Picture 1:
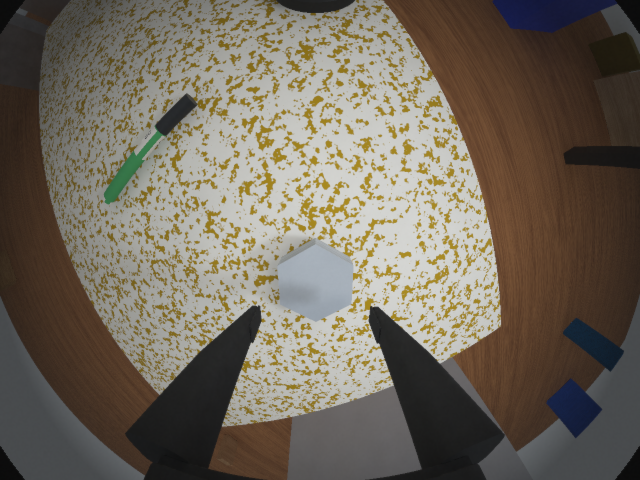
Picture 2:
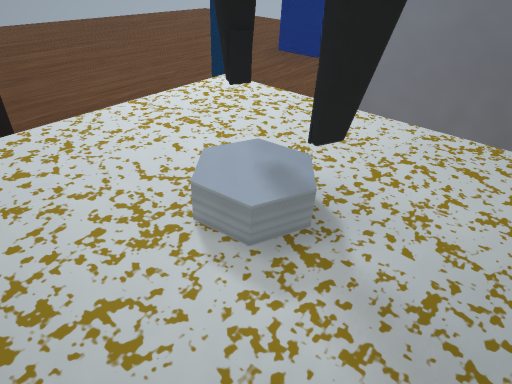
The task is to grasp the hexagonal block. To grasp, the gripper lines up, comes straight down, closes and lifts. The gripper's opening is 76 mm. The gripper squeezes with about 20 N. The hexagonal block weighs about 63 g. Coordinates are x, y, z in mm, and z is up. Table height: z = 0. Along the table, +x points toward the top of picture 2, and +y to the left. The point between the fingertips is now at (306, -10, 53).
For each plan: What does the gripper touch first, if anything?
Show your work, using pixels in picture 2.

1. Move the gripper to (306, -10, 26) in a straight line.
Path of the gripper's tip: (274, 107) to (270, 159)
Height above the table: 53 mm to 26 mm
Nothing is in the way.
Answer: Nothing
